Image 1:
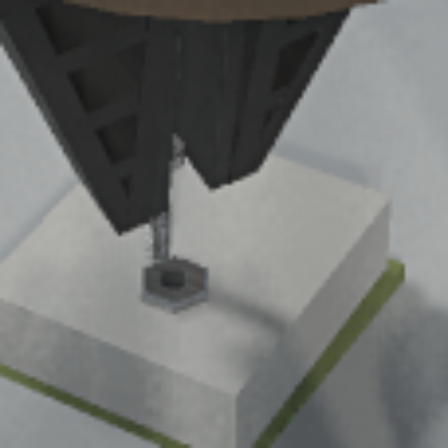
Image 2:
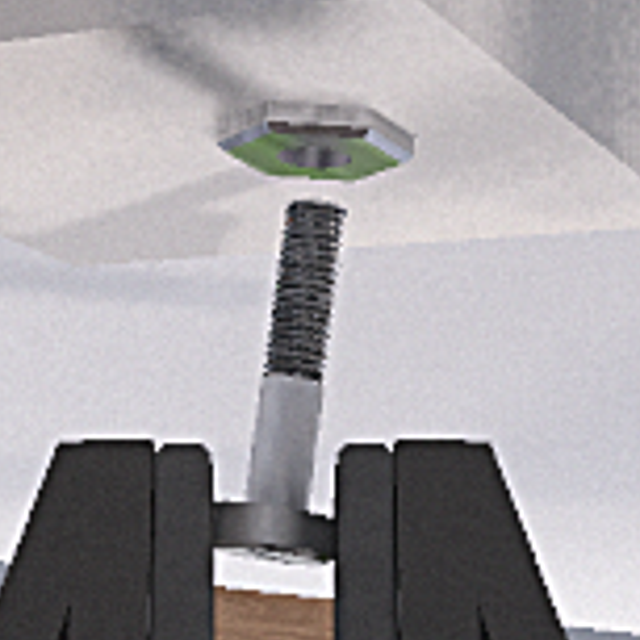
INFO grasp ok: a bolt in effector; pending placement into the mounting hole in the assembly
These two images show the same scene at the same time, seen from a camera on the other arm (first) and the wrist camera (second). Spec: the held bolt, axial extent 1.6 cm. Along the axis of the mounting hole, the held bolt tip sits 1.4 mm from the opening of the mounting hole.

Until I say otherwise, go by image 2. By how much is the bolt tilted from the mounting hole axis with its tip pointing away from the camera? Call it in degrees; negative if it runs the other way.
0
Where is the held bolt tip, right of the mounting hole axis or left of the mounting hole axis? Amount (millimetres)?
right, 0.3 mm
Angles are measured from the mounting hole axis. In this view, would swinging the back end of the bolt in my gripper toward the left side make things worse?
Yes
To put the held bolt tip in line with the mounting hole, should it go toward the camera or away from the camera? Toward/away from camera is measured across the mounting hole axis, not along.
toward
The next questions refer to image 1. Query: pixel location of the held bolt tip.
[157, 255]
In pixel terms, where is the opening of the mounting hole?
[173, 279]
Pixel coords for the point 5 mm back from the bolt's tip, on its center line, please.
[158, 222]
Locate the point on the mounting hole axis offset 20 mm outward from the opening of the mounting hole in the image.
[167, 146]
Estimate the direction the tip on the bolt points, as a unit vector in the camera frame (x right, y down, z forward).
[-0.01, 0.72, 0.69]
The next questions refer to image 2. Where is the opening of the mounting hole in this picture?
[313, 157]
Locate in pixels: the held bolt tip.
[317, 206]
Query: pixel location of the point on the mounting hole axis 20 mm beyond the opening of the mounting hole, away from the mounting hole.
[288, 609]
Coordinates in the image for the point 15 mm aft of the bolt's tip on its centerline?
[273, 529]
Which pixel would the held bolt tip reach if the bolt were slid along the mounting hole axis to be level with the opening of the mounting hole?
[318, 177]
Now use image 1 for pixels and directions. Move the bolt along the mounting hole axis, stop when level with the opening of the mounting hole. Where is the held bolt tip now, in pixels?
[157, 263]
